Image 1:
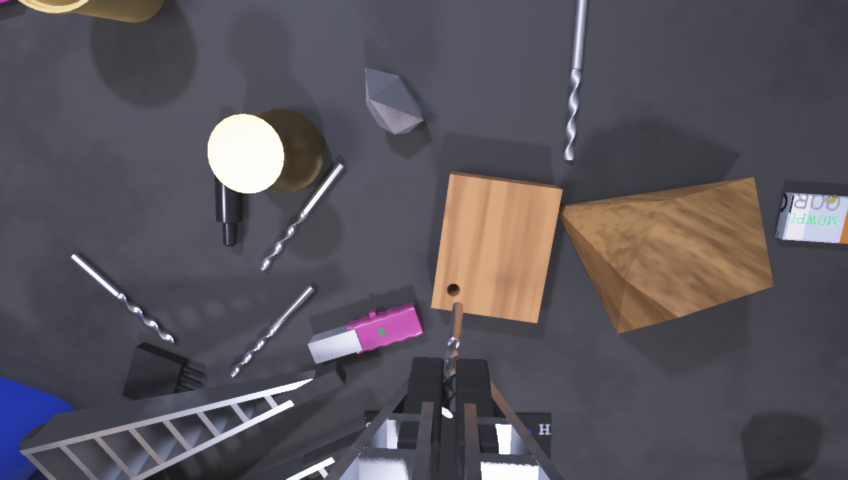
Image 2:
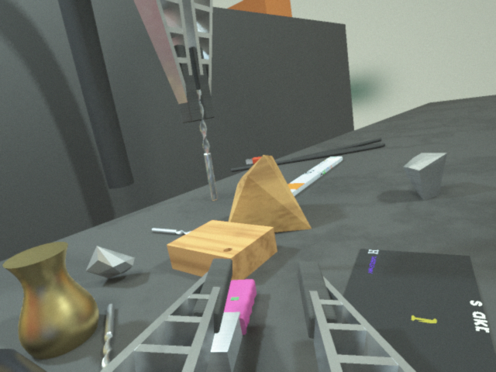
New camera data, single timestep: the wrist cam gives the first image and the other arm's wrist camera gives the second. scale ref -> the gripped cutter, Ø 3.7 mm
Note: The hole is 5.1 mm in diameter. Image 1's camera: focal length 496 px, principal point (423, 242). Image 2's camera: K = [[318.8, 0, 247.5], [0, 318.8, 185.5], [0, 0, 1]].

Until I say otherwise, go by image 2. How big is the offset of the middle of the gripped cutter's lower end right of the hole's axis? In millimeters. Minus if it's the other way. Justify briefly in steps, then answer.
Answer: Leading end at (214, 199), hole at (227, 249)
Gap along the axis ≈ 29.7 mm
Pushed straight in, it lands at (224, 247)
Its miss has a component of 3.4 px left
Scale that way ≈ 1.74 px/mm
Offset = 3.4 / 1.74 = 2.0 mm
Answer: -2.0

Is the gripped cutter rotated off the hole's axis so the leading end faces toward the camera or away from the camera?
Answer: away

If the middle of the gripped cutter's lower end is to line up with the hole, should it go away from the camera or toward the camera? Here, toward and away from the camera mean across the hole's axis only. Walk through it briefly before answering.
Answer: Image 2: leading end at (214, 199), hole at (227, 249)
Image 1: leading end at (457, 306), hole at (453, 290)
Let g be the gap along the axis, d the offset away from image 2's camera, and s the offset to the right in image 2
s ≈ -1.9 mm
In image 2 it looks 28.6 mm out along the axis: 0.91 g + 0.41 d = 28.6
In image 1 it looks 1.6 mm across the axis (right is positive): 0.79 d + 0.61 s = 1.6
Solving: g = 29.9 mm, d = 3.5 mm
Answer: toward

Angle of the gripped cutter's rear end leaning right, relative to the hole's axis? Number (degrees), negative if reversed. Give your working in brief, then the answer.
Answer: Leading end at (214, 199)
50 mm back along its center line: (199, 108)
If it were straight, that would be at (196, 108)
The difference has a component of 3.4 px right
At about 1.95 px/mm, that's 3.4 / 1.95 = 1.7 mm
Its rear end leans asin(1.7 / 50) = 2° that way, so its leading end points left
Answer: 2
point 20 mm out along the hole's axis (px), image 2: (221, 216)
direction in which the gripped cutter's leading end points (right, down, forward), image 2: [0.11, 0.94, 0.32]
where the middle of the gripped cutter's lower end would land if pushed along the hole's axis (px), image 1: (457, 281)

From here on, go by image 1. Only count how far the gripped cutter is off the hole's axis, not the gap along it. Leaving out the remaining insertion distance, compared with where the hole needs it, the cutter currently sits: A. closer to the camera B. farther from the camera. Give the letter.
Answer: A

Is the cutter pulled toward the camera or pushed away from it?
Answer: pulled
